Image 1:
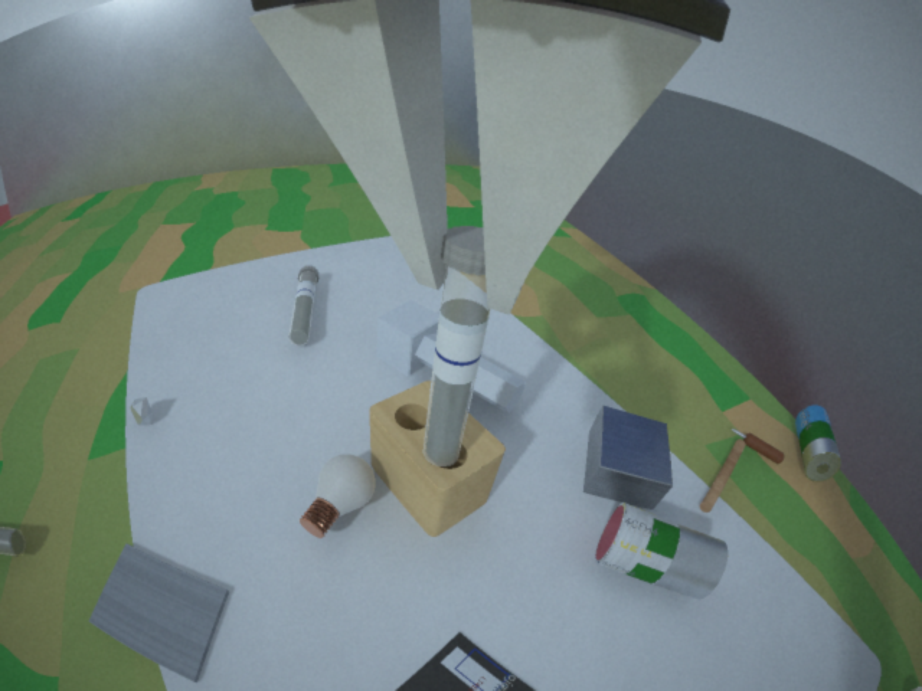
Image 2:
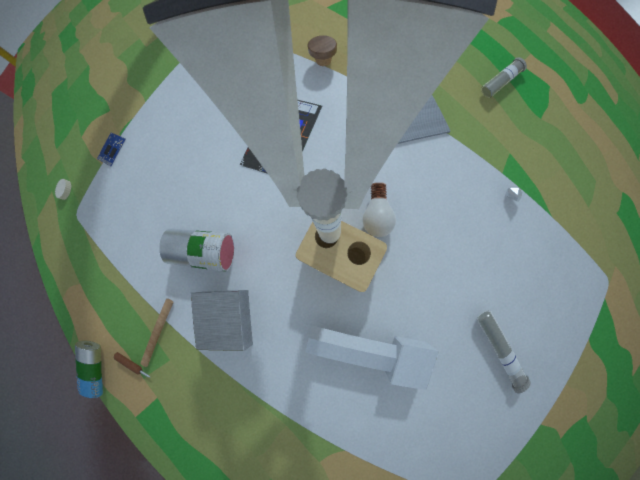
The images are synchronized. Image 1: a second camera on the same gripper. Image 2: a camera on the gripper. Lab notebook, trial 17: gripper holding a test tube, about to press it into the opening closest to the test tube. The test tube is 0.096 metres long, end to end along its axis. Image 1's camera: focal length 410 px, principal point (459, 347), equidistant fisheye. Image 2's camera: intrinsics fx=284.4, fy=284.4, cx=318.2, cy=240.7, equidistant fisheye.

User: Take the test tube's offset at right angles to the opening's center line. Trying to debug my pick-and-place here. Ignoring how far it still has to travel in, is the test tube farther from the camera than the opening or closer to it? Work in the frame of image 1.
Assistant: Closer
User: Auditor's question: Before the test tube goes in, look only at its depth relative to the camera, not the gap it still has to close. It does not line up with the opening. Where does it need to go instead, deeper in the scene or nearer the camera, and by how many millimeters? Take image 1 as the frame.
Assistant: Deeper in the scene, 2.0 mm
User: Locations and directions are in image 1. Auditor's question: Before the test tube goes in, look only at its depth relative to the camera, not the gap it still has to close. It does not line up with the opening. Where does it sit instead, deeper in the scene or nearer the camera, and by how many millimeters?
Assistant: Nearer the camera, 2.0 mm
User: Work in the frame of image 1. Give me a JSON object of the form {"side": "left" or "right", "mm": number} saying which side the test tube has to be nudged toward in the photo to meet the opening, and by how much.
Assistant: {"side": "right", "mm": 3.1}
